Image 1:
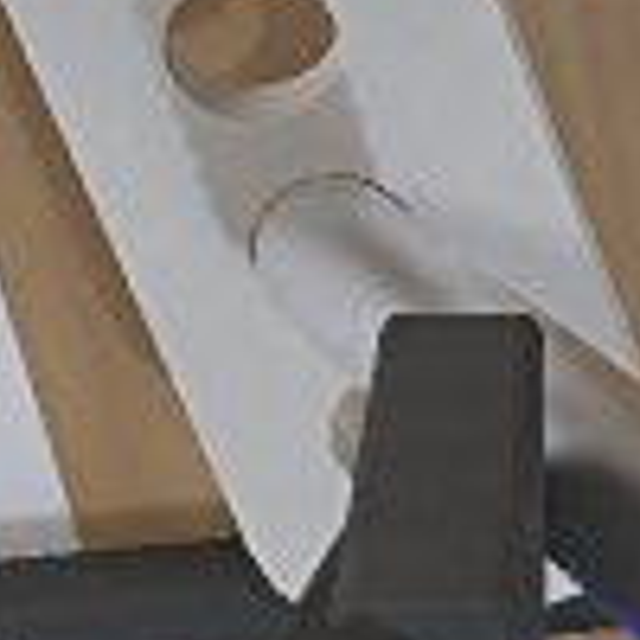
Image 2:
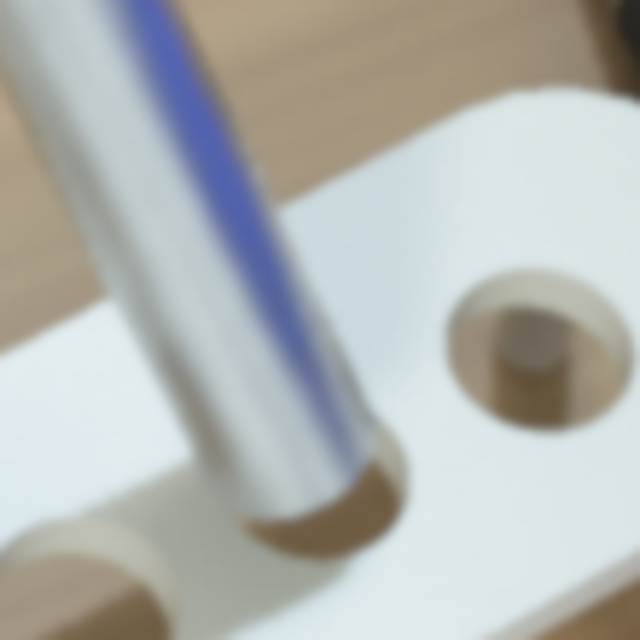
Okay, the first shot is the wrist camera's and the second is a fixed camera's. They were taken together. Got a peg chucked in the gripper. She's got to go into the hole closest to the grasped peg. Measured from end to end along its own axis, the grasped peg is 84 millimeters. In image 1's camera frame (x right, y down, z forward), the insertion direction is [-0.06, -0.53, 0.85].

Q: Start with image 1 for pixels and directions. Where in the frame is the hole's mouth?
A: (334, 246)
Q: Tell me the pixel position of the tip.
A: (332, 255)
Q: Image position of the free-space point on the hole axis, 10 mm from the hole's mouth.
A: (332, 333)
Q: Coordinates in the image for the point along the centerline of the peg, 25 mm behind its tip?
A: (441, 345)
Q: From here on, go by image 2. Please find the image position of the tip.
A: (289, 447)
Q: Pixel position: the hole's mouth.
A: (313, 474)
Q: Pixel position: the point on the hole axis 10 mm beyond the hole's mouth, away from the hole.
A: (336, 385)
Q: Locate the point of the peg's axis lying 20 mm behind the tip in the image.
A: (177, 220)
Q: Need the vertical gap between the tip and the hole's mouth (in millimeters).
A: 4.0
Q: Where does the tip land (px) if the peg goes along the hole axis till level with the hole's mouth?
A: (281, 482)
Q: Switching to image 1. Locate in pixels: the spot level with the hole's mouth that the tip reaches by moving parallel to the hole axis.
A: (332, 221)
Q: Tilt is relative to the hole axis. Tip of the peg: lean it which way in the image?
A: Right
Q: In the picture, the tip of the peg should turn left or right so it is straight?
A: right
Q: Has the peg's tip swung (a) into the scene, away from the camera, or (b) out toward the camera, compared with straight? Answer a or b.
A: a
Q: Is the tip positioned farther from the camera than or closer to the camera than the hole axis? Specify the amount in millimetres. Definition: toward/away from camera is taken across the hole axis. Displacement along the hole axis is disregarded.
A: 2.0 mm closer
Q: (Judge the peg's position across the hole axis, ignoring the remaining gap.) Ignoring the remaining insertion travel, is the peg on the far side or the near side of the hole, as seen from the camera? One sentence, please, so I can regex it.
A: It is on the near side.
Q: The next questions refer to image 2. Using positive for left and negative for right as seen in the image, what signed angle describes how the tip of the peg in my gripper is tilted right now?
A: -26°
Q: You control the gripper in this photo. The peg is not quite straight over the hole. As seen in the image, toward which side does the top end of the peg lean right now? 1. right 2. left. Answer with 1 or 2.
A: 2
